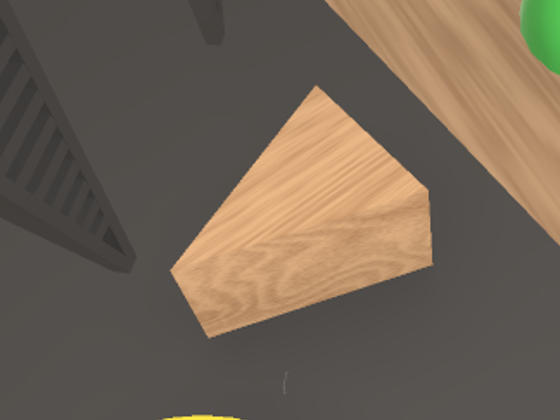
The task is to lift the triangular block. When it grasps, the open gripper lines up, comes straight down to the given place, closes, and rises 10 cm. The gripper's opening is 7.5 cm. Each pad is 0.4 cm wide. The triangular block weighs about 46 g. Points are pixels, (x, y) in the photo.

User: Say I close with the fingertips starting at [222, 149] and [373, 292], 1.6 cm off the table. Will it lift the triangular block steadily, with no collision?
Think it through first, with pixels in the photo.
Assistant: Way in: clear.
The fingers overlap it by 2.6 cm from their tips.
Width at the pads: 3.3 cm
Once gripped, the pads press on it about 20° from head-on.
Weight: about 46 g
Center of mass: [317, 217], 0.4 cm horizontally from the middle of where it's gripped
The pads can hold that.
Answer: Yes
